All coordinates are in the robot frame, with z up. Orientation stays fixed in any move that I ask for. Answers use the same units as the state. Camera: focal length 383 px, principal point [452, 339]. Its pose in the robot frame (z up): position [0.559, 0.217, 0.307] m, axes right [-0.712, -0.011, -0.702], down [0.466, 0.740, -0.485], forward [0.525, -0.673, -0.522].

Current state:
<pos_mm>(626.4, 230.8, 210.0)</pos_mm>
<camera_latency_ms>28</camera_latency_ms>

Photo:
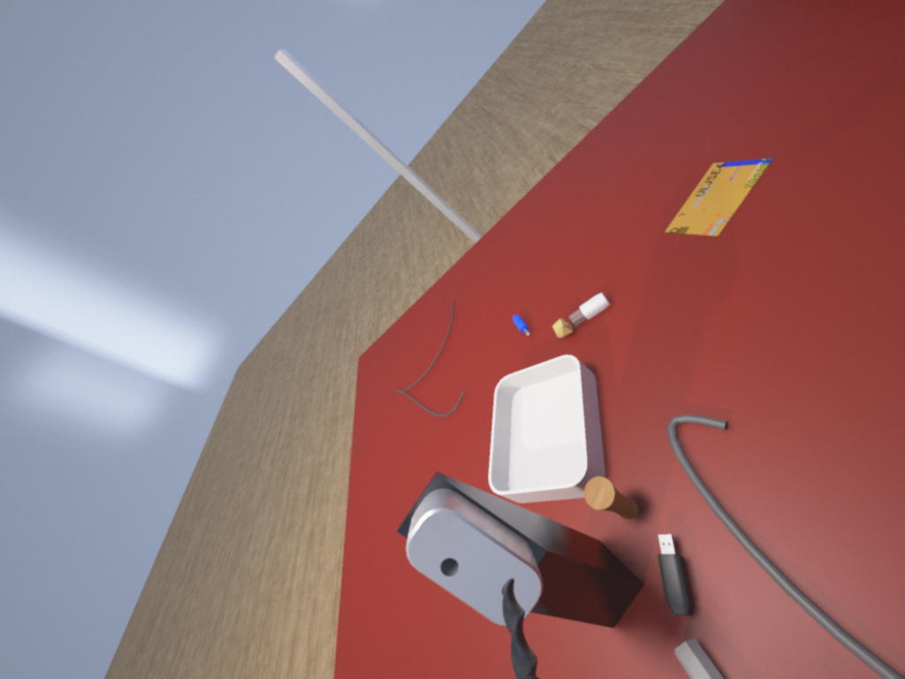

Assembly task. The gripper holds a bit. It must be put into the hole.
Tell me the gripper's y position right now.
230.8
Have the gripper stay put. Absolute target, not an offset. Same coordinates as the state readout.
(626.4, 230.8, 210.0)
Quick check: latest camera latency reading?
28 ms
